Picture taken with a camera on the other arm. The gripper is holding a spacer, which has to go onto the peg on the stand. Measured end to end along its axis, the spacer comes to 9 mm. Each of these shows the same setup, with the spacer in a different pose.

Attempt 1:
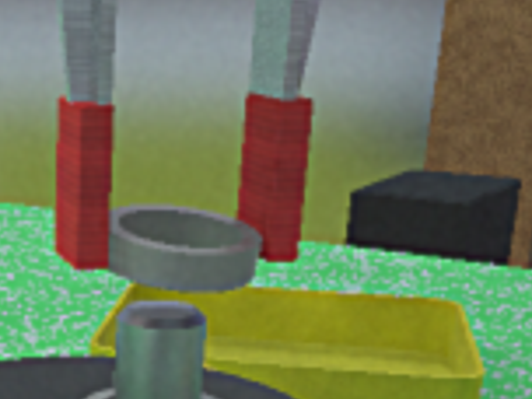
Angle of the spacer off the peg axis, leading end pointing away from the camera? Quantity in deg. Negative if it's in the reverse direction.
5
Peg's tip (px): [162, 309]
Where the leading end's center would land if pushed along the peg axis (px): [171, 311]

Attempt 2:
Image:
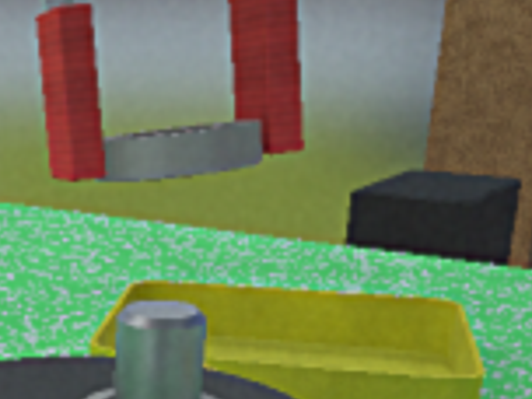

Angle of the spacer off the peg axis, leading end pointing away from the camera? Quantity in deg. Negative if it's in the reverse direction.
-5
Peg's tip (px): [162, 309]
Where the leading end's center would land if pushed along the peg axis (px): [168, 315]

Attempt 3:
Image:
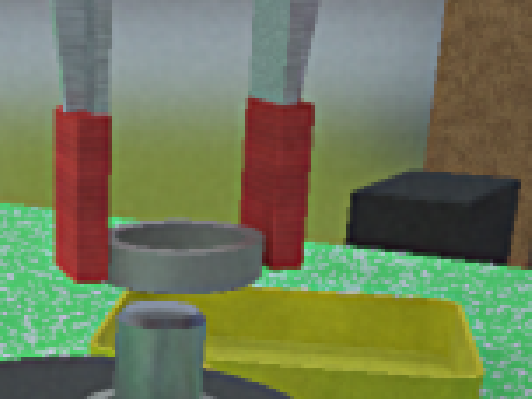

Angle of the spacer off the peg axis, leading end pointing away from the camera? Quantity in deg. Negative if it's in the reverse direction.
1
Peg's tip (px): [162, 309]
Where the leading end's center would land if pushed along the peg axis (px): [175, 318]

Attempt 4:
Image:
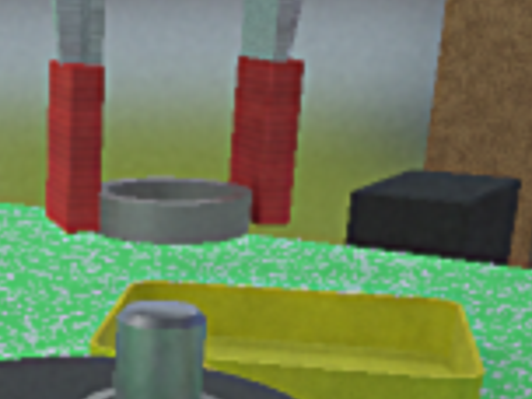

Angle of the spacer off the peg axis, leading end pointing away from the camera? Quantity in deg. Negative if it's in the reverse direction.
0
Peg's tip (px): [162, 309]
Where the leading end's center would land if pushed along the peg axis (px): [162, 309]

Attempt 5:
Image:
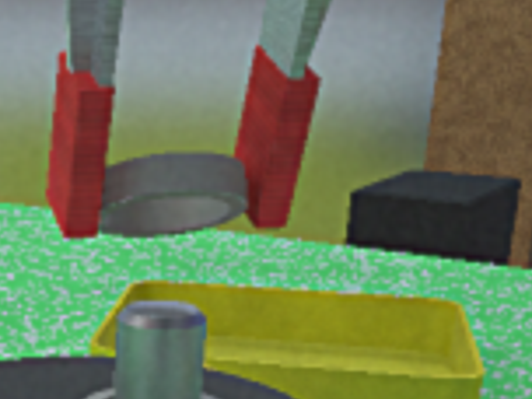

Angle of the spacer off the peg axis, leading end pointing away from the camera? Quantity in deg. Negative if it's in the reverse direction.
-26
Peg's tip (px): [162, 309]
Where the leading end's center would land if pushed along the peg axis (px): [160, 308]

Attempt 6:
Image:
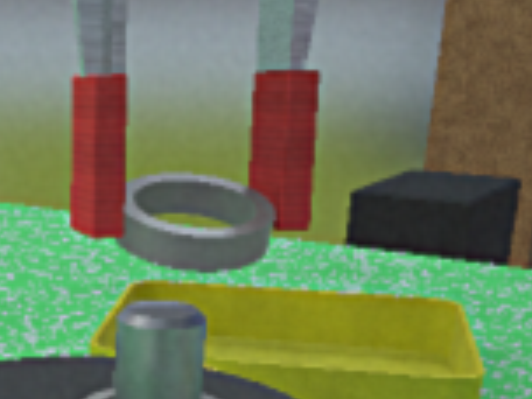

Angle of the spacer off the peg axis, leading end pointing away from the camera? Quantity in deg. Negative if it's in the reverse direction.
12
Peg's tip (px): [162, 309]
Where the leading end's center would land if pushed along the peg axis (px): [184, 302]

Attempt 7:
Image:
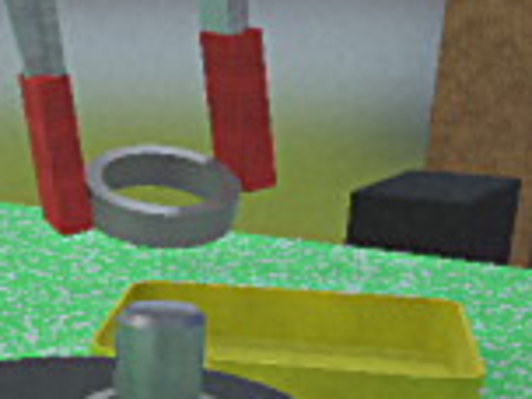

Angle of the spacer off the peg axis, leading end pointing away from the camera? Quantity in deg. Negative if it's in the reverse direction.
16
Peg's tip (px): [162, 309]
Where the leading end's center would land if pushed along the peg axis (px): [151, 297]
